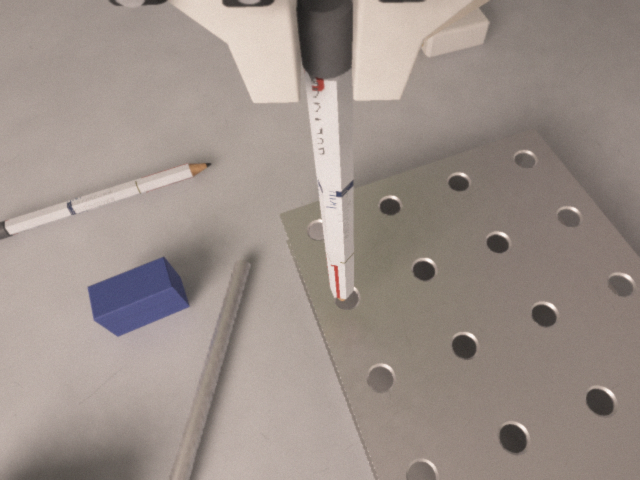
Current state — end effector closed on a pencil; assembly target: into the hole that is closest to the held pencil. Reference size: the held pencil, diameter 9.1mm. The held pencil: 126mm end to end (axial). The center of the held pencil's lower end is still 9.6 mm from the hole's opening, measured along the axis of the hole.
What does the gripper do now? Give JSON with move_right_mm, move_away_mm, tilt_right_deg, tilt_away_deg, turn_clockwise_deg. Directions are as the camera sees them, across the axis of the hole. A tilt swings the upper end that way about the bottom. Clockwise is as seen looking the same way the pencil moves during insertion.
{"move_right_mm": 1.9, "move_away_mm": 5.1, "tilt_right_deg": 0, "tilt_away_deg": 0, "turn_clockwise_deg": 0}

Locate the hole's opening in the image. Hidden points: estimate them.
(347, 297)

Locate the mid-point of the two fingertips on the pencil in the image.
(326, 66)

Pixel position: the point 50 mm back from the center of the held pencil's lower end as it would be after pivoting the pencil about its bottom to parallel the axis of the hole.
(339, 238)

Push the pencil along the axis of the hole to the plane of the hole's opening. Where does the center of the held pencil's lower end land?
(343, 309)
